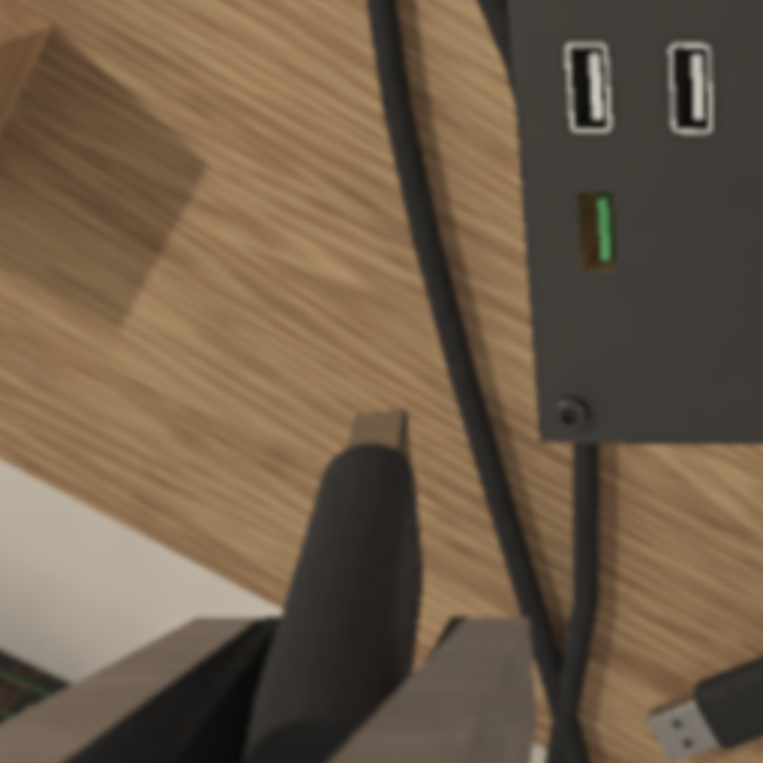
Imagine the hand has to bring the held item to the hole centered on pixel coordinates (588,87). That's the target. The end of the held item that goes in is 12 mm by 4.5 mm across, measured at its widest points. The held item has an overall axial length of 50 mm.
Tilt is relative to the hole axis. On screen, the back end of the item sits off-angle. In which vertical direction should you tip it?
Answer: Down
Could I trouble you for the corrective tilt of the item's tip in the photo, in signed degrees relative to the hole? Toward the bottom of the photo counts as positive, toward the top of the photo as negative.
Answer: -2°
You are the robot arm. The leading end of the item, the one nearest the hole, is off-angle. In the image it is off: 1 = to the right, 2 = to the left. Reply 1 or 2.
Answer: 2
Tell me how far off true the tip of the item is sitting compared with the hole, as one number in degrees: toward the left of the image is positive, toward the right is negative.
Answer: 16°
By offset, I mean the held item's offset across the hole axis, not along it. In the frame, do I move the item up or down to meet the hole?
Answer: up
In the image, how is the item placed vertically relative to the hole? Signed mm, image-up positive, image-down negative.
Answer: -16.2 mm
